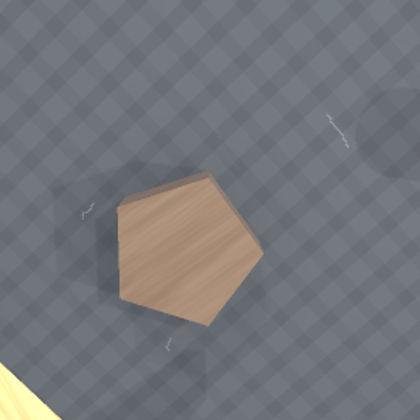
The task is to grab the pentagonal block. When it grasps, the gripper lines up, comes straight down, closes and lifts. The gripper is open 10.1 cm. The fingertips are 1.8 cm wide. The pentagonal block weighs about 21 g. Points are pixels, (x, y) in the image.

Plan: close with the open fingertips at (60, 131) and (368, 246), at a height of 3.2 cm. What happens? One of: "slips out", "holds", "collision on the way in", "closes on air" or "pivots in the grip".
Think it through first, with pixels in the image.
Way in: clear.
Between the pads: nothing. They close 1.0 cm short of it.
Answer: closes on air
